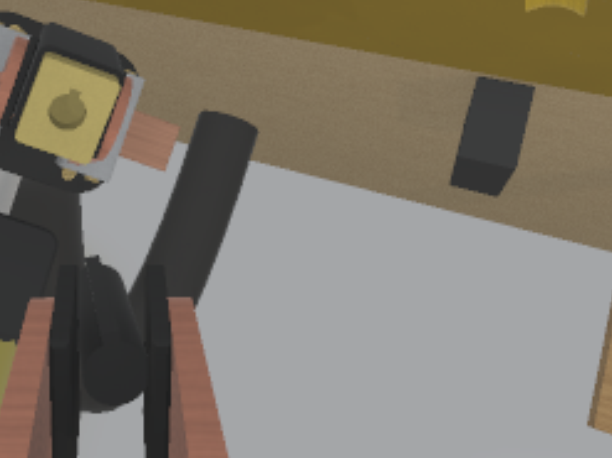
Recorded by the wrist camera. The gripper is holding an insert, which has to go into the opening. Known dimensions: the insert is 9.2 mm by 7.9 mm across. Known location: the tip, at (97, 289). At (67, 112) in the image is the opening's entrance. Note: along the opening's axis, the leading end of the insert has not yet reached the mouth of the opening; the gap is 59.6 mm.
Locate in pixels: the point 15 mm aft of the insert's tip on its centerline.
(108, 335)
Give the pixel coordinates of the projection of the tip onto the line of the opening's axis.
(65, 231)
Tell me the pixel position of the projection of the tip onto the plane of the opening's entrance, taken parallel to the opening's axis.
(88, 152)
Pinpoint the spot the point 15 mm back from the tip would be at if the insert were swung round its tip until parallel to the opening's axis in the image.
(101, 349)
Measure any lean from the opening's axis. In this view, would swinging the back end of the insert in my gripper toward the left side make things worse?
No
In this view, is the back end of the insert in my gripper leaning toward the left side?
No
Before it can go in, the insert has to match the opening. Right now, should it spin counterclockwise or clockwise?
clockwise
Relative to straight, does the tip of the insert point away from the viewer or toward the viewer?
away
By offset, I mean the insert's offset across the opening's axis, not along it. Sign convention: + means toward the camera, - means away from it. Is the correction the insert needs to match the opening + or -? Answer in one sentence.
The correction is +.
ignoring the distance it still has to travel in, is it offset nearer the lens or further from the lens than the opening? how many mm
further from the lens, 9.6 mm
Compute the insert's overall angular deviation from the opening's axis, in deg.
8
